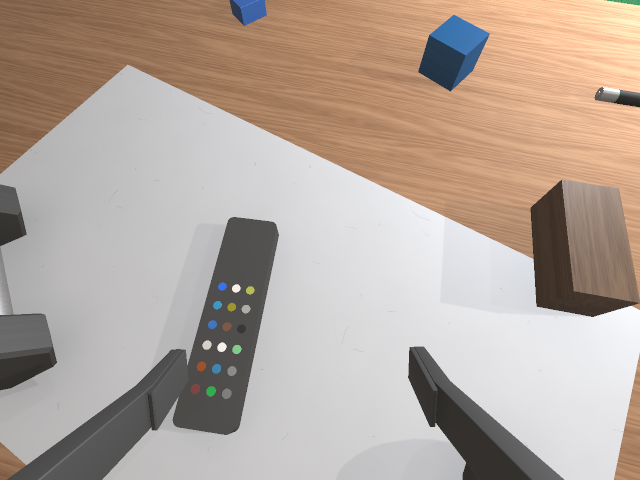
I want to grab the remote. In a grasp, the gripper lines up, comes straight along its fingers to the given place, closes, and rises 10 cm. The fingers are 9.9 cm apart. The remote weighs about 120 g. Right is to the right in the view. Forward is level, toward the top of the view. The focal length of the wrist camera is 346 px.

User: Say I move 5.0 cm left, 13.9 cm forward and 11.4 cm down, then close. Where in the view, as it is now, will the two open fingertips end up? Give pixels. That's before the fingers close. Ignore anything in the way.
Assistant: (200, 214) and (309, 212)

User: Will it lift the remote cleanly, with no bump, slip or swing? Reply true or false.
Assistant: false
